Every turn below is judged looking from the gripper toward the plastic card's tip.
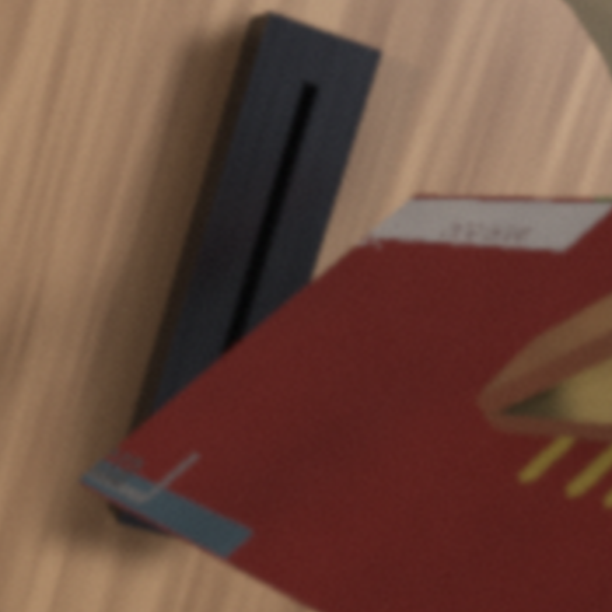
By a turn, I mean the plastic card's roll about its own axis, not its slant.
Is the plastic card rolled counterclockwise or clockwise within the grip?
Clockwise
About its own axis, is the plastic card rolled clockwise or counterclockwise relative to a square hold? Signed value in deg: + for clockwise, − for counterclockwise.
2
